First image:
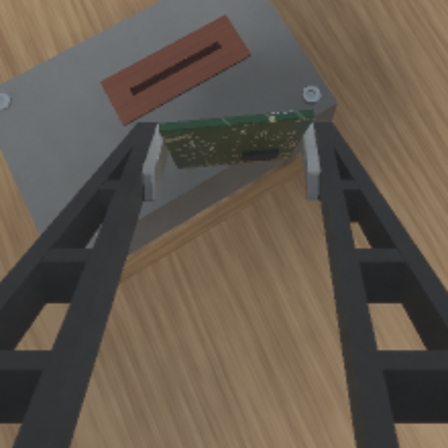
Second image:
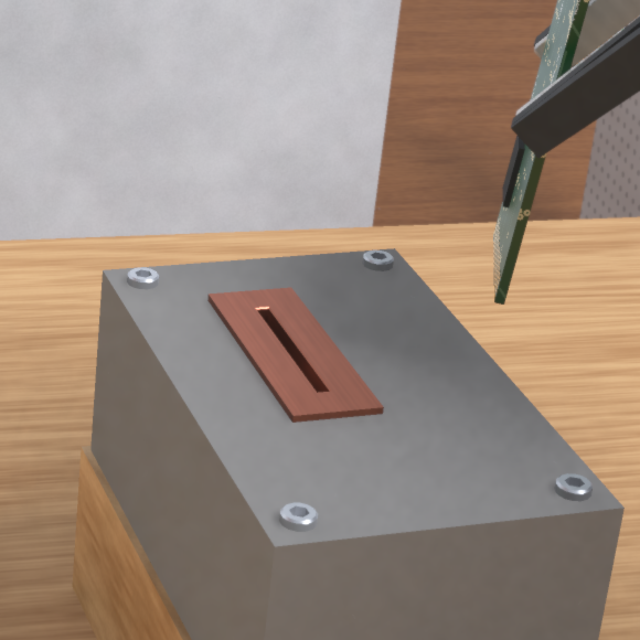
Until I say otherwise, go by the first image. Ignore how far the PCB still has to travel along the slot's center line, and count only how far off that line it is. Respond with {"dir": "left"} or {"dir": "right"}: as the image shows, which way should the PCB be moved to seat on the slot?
{"dir": "left"}
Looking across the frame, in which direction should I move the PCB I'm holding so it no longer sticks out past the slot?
To the left.
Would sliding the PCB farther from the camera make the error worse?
No
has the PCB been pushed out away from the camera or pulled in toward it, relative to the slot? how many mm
pulled in toward the camera, 33.1 mm
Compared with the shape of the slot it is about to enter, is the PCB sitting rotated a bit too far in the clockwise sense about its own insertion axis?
Yes
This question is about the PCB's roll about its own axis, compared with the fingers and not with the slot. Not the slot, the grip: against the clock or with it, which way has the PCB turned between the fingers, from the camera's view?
against
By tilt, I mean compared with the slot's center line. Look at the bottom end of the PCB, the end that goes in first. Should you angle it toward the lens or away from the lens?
toward
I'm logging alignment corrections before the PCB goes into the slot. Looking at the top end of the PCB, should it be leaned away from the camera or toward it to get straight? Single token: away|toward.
away
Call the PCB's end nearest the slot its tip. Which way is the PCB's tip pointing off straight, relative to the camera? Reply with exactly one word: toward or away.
away
